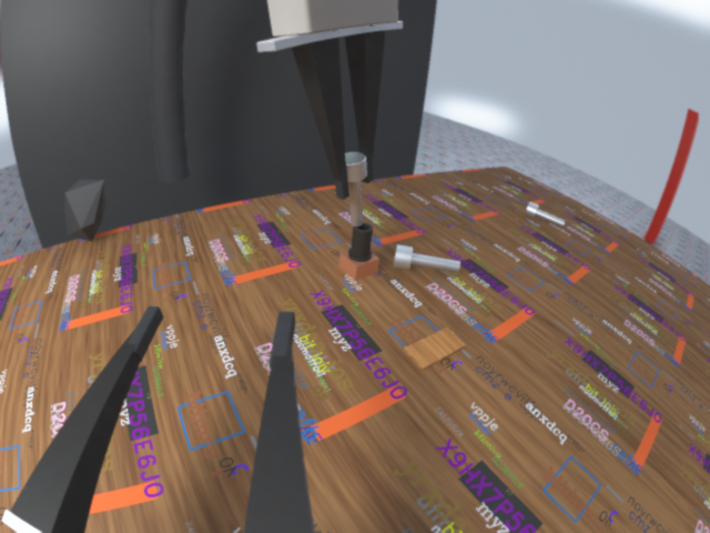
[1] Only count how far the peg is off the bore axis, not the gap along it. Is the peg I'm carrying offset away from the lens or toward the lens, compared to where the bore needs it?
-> It's offset away from the lens.
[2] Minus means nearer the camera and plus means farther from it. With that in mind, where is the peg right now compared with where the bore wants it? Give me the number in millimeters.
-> +4.2 mm
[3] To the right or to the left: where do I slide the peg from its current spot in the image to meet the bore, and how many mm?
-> To the right, 5.4 mm
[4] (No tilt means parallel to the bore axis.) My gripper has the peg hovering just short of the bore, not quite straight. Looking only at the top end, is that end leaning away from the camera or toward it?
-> Toward the camera.
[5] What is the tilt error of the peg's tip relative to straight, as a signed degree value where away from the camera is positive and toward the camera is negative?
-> +10°
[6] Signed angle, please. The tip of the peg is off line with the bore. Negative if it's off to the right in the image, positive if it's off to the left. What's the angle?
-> -8°
